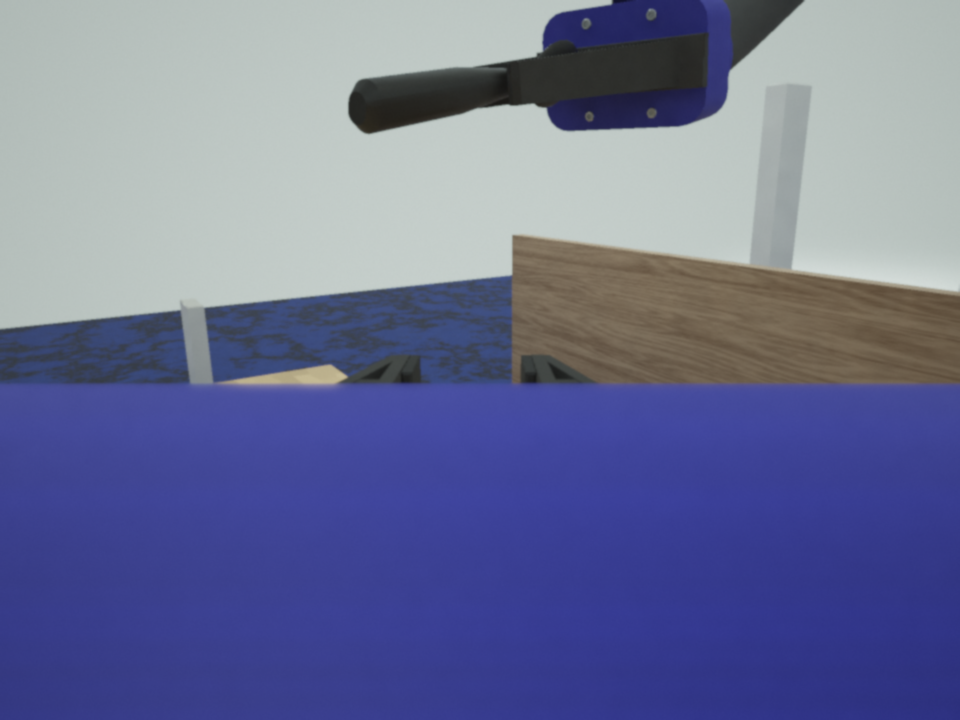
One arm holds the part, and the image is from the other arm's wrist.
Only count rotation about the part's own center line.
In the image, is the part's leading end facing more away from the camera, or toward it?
Toward
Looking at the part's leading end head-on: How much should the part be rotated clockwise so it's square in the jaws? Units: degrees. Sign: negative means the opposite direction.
-20
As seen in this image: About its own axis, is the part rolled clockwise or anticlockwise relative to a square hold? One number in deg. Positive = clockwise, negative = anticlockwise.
20
